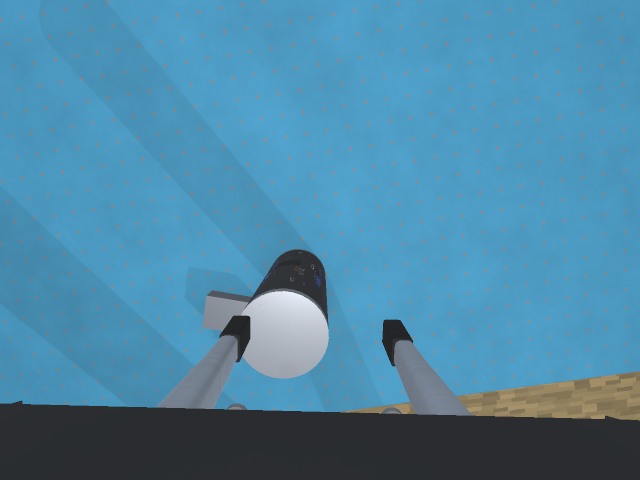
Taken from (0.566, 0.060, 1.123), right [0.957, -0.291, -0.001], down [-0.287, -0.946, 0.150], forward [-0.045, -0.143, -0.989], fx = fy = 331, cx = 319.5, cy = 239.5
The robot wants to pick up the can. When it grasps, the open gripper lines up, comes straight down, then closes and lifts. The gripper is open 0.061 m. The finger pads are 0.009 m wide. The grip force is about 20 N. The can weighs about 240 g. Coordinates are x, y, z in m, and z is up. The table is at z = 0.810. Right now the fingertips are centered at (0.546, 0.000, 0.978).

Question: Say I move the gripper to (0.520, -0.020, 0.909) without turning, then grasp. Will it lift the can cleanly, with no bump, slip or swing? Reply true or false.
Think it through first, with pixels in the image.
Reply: Open fingertips: (245, 323) and (334, 325)
Their height above the table: 0.099 m
Way in: clear.
The fingers overlap it by 0.035 m from their tips.
Width at the pads: 0.052 m
Once gripped, the pads press on it about 5° from head-on.
Weight: about 240 g
Center of mass: (292, 298), 0.008 m horizontally from the middle of where it's gripped
The pads can hold that.
Answer: true

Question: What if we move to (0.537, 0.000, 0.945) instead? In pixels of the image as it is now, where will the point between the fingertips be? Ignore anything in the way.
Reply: (301, 309)

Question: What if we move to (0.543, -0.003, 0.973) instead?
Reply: (311, 332)

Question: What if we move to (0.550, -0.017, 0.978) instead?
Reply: (334, 360)

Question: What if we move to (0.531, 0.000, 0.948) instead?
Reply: (290, 314)
